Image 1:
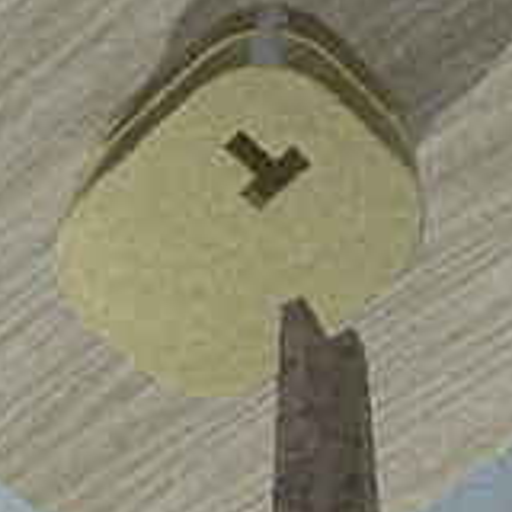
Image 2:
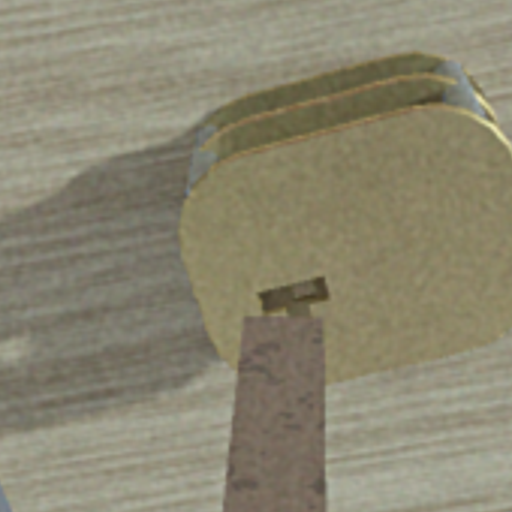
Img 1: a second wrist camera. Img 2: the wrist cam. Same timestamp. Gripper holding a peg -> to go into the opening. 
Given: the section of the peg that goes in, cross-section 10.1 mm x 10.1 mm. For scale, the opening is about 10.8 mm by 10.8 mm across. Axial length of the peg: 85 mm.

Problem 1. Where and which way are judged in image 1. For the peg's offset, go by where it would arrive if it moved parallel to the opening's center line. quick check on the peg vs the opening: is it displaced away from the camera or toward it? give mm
away from the camera, 8.1 mm
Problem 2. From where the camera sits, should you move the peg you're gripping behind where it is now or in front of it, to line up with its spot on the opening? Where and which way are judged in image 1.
In front
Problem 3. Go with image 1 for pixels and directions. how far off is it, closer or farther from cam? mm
farther, 8.1 mm
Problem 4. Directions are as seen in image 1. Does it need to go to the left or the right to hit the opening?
left
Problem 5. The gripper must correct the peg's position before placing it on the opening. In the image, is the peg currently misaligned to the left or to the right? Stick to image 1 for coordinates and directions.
To the right
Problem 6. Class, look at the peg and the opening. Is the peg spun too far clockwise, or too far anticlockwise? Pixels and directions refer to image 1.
clockwise
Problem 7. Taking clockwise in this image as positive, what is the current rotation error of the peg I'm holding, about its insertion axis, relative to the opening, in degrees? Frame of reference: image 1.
+17°
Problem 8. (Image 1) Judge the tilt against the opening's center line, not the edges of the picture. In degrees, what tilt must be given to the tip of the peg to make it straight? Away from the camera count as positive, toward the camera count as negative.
-3°
